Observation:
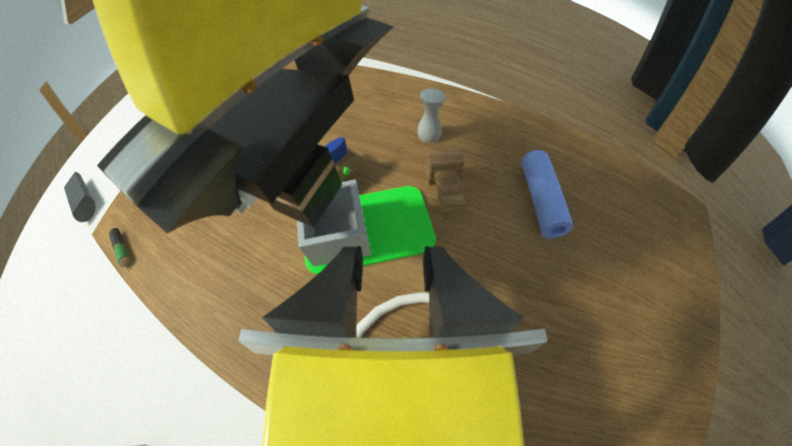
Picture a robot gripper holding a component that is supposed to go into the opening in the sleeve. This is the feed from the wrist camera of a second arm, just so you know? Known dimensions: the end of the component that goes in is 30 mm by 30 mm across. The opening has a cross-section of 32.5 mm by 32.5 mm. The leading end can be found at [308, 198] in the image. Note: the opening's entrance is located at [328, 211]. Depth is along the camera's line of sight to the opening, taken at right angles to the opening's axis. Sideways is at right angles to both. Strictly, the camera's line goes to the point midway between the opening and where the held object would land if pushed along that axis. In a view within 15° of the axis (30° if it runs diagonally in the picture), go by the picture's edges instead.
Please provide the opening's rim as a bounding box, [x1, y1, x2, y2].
[302, 185, 357, 238]

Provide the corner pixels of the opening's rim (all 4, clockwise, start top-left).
[302, 195], [350, 185], [357, 228], [305, 238]

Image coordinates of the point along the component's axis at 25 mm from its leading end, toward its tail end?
[292, 171]

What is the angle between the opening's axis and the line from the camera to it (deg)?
34.9°

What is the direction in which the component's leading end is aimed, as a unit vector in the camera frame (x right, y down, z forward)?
[0.09, 0.46, 0.89]

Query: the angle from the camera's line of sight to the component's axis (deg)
39.7°

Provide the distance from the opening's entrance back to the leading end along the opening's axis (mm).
20 mm

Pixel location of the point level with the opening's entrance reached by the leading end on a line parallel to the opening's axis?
[316, 216]

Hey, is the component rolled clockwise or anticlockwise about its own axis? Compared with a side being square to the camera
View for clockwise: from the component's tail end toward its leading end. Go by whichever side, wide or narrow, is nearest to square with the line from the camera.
Anticlockwise

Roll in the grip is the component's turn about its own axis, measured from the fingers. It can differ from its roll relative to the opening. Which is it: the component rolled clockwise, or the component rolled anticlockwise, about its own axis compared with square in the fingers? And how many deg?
Clockwise, 1.6°

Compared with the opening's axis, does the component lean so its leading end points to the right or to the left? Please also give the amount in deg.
Right, 4.0°

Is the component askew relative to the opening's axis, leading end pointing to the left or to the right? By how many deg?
Right, 4.0°
